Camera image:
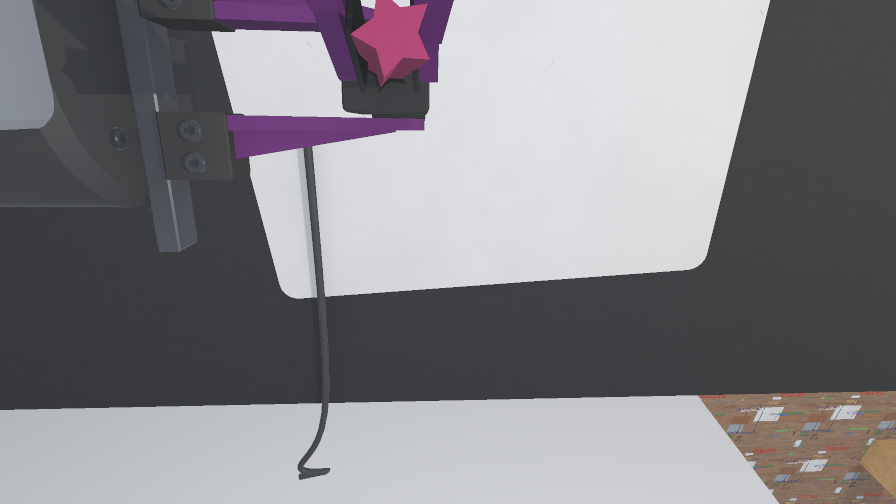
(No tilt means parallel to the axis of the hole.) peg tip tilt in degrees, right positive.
-6
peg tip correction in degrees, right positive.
6
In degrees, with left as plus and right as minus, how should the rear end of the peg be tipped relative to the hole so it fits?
+6°
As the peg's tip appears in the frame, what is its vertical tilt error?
Tip tilted up
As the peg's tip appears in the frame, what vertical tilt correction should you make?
Tip tilted down
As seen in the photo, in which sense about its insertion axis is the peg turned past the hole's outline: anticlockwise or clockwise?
anticlockwise
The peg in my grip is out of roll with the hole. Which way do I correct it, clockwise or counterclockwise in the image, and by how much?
Clockwise, by 3°.
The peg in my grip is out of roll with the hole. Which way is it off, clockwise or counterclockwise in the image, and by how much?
Counterclockwise, by 3°.
